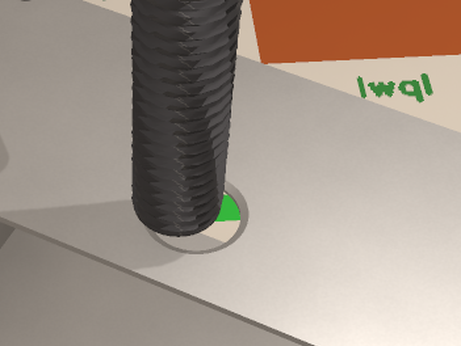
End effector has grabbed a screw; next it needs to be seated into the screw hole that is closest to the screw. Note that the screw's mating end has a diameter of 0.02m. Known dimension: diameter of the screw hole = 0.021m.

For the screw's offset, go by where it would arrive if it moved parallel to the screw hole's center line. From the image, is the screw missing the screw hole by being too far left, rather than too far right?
Yes
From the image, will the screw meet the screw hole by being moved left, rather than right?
No
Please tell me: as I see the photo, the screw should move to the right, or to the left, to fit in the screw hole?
To the right
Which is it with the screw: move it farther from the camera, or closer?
Move it farther from the camera, 5.3 mm.
